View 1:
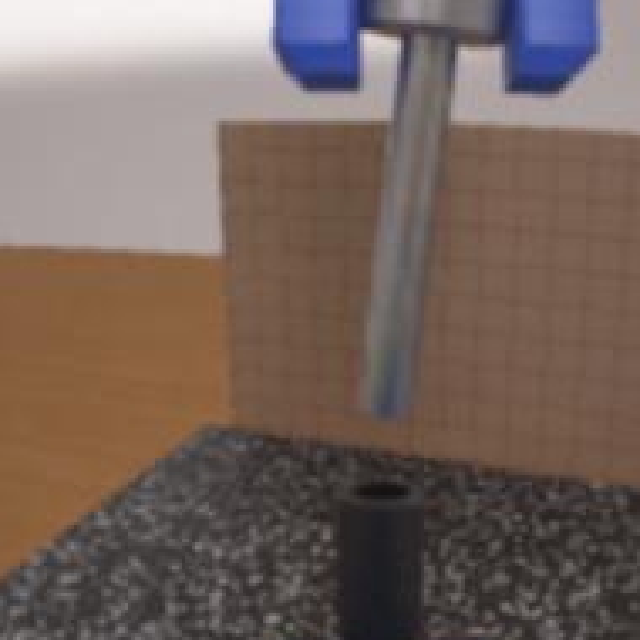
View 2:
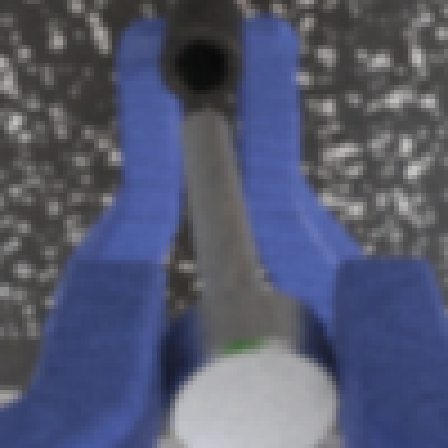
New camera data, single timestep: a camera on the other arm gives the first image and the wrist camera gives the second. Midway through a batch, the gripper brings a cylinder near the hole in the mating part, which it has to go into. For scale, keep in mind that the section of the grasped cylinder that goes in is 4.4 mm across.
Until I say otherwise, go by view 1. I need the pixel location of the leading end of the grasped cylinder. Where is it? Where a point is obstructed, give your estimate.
[385, 409]
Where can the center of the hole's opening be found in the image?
[380, 490]
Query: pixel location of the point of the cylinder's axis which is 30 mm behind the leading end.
[431, 29]
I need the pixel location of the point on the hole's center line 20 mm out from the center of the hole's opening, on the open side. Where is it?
[379, 255]
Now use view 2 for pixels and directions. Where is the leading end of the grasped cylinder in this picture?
[204, 132]
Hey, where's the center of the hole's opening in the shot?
[201, 68]
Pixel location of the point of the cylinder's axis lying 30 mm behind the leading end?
[245, 357]
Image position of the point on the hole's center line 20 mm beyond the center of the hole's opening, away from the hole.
[193, 164]
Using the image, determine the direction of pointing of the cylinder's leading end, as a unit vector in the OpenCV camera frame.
[-0.10, -0.36, 0.93]
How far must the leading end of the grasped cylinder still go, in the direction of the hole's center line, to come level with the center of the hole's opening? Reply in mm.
7.8 mm
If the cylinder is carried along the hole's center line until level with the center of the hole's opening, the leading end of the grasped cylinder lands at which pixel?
[206, 97]
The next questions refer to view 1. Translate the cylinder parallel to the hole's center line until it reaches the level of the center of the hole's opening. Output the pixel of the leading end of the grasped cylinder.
[385, 501]
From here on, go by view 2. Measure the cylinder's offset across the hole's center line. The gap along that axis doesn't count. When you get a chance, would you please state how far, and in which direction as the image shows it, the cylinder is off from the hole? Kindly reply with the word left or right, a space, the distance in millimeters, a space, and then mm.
right 0.7 mm
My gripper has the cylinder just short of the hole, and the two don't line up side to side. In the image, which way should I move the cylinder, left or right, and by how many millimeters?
Left, 0.7 mm
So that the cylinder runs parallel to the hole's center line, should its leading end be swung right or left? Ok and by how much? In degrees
Right, 7°
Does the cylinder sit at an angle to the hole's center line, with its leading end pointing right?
No
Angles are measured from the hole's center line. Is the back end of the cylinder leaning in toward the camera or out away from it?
away
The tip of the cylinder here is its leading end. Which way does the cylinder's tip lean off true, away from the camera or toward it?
Toward
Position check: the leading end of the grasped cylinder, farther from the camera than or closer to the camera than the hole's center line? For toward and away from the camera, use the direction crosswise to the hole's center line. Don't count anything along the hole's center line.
Farther
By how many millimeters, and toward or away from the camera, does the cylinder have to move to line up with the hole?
2.9 mm toward the camera.
